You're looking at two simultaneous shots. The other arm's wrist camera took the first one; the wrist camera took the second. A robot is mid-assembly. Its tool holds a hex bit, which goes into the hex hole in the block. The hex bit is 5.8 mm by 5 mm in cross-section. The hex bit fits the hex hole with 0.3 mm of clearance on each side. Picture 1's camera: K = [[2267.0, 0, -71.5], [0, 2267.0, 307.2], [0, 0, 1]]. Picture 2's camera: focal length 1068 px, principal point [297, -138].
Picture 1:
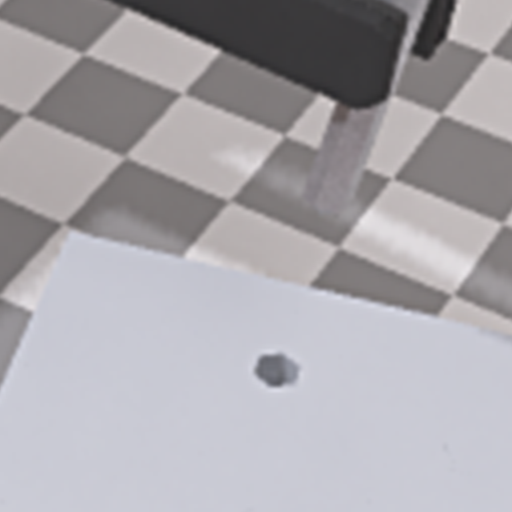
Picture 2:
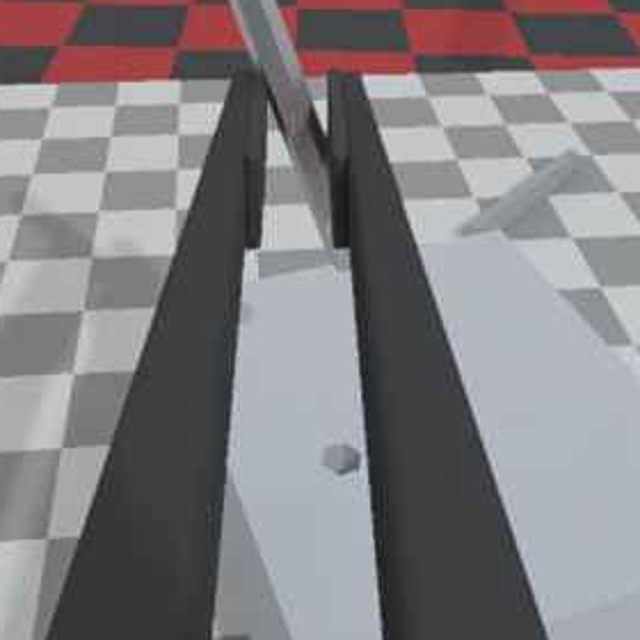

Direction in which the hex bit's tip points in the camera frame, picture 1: [-0.24, 0.84, 0.49]

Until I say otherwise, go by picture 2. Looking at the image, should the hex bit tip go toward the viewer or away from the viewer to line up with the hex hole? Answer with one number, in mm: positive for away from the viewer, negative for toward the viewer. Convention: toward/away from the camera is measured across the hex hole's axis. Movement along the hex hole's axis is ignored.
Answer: -3.1

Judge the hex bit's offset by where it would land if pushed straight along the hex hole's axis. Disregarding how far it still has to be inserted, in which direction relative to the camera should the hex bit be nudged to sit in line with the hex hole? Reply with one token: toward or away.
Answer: toward
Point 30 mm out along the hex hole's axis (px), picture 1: [304, 195]
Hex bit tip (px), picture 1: [324, 204]
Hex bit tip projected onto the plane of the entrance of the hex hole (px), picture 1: [294, 384]
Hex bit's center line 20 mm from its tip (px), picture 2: [304, 138]

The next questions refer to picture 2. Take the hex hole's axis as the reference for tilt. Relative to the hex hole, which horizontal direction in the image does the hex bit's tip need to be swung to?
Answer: Left

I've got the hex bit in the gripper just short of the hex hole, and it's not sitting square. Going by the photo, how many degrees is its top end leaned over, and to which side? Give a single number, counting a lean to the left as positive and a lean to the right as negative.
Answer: 20°
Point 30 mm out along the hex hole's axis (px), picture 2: [346, 279]
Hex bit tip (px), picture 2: [351, 260]
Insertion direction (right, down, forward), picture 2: [-0.01, 0.97, 0.24]
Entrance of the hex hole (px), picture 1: [276, 370]
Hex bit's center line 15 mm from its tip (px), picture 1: [367, 90]

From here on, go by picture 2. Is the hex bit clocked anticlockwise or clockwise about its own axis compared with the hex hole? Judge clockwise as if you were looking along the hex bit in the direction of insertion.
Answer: Clockwise

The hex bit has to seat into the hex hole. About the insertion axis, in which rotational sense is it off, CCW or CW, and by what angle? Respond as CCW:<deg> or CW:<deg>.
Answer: CW:20
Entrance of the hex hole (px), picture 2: [341, 458]
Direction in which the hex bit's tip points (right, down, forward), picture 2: [0.33, 0.92, 0.20]
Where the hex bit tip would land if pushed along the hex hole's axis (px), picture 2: [345, 442]
